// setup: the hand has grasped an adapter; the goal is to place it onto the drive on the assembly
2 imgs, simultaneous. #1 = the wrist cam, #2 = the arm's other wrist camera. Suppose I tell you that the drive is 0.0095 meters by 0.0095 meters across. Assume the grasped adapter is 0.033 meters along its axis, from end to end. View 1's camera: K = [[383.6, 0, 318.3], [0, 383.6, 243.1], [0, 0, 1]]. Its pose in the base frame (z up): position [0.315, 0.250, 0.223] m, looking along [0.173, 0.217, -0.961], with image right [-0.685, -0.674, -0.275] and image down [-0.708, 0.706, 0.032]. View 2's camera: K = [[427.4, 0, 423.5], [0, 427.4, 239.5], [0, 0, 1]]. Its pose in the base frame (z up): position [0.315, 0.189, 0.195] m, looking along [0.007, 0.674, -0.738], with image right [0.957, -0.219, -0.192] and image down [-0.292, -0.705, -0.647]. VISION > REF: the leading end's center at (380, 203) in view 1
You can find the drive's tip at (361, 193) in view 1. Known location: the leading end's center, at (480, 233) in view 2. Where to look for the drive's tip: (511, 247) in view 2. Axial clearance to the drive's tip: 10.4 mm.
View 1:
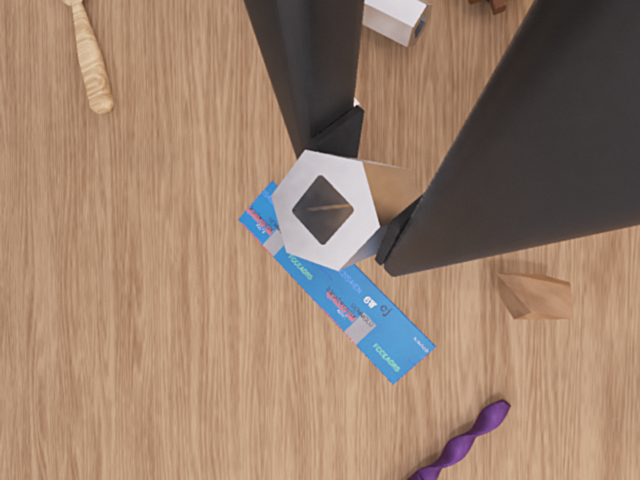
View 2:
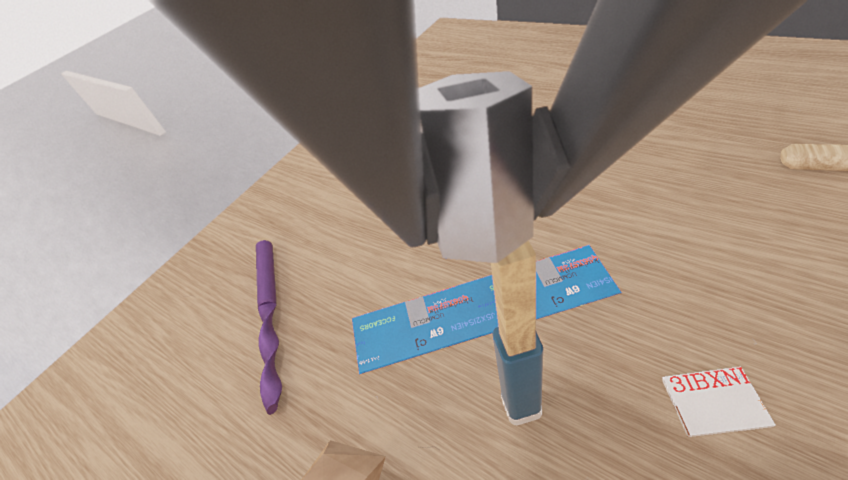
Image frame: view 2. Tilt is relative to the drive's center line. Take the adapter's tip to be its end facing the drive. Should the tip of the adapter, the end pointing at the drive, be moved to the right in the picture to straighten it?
Yes
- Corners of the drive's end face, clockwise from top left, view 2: (487, 239), (522, 228), (536, 255), (499, 266)
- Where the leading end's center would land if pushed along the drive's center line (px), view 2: (484, 261)
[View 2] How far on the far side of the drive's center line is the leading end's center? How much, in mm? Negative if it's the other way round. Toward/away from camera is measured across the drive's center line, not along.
-3.7
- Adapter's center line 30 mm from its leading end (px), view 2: (468, 104)
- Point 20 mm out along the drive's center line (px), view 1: (347, 185)
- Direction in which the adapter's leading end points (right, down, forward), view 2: [0.15, 0.81, 0.57]
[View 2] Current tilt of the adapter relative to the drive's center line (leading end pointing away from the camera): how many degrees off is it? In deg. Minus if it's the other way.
-14
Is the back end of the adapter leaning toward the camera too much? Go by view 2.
No
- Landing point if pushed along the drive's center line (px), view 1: (384, 206)
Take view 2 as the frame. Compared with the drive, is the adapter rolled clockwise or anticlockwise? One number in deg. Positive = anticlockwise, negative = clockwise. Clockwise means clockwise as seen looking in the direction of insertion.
0
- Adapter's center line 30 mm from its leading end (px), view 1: (328, 209)
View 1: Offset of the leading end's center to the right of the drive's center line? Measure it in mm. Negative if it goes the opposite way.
6.7
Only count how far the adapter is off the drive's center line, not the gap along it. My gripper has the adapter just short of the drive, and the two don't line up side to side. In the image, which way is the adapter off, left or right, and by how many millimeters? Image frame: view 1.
Right, 6.7 mm
